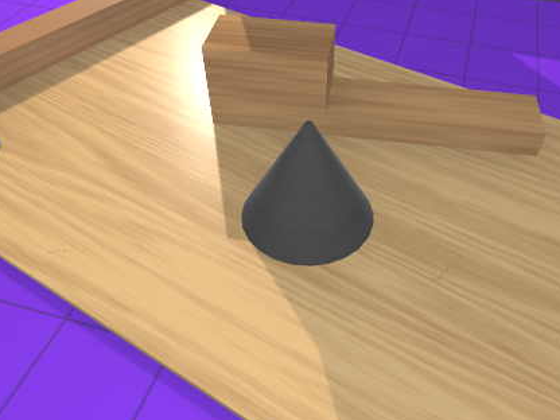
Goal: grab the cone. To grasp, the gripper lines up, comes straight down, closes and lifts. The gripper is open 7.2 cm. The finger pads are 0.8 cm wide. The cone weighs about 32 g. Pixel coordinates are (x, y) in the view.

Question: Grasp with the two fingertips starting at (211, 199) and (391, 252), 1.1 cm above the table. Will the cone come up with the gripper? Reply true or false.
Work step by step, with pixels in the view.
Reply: Way in: clear.
The fingers overlap it by 1.5 cm from their tips.
They meet a corner or a slope.
That's too steep for friction to hold.
Answer: false
